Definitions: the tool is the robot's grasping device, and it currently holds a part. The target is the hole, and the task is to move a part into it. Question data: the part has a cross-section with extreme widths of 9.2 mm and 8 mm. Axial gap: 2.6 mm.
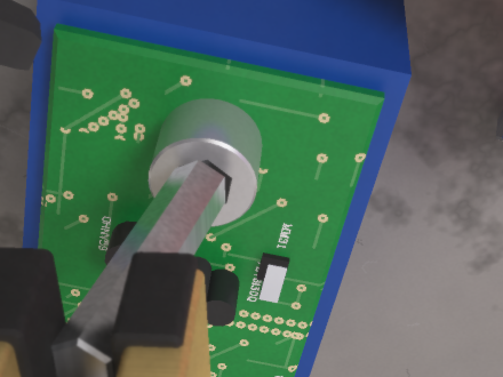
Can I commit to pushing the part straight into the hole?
No. Tilt the part's back end 13.0° right, pivoting on its tip. Turn it 12.0° clockwise, as seen from its back end. Shift the part 0.2 cm away from the camera. Then slide it straight in.
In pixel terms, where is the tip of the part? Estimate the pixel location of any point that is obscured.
x=201, y=183
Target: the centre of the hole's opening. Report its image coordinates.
x=202, y=185
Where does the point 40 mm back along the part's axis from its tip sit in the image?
x=90, y=355
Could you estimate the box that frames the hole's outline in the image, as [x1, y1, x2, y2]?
[173, 160, 231, 209]
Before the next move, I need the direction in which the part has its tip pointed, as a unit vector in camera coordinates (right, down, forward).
[0.30, -0.55, 0.78]
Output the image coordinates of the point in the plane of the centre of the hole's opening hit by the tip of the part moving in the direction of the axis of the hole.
x=203, y=173
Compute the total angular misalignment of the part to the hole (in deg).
13.0°
